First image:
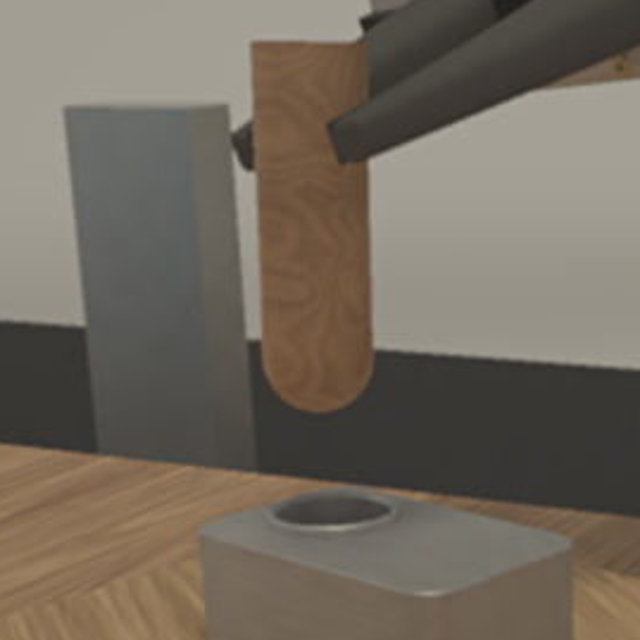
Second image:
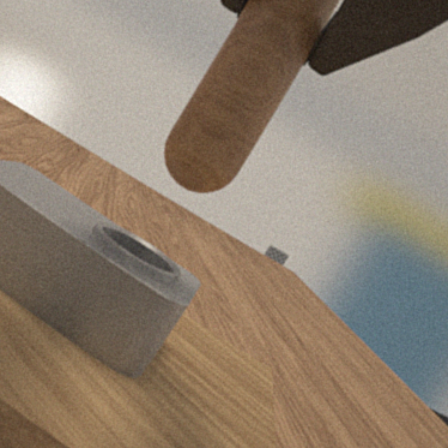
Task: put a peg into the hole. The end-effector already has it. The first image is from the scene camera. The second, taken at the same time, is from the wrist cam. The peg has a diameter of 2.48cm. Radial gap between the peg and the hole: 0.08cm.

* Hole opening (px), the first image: (333, 508)
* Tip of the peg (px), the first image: (320, 409)
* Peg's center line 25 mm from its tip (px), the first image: (316, 299)
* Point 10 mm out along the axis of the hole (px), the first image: (330, 466)
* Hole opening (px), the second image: (139, 247)
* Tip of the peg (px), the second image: (183, 186)
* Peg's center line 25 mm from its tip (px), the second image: (225, 117)
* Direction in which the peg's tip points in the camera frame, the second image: [-0.52, 0.85, 0.06]
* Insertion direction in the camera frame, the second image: [-0.52, 0.85, 0.02]
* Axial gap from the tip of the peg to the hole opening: 23 mm
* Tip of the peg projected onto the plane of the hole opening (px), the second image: (143, 249)
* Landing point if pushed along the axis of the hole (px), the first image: (326, 508)

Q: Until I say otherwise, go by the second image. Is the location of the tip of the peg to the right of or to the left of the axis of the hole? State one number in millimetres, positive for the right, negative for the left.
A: +2

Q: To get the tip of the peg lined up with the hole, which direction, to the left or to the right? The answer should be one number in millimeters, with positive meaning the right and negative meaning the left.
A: -2

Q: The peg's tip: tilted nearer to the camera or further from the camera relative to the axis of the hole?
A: Further

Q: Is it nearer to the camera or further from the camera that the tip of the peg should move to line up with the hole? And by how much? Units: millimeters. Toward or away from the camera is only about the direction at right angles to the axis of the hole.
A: Nearer, 1 mm
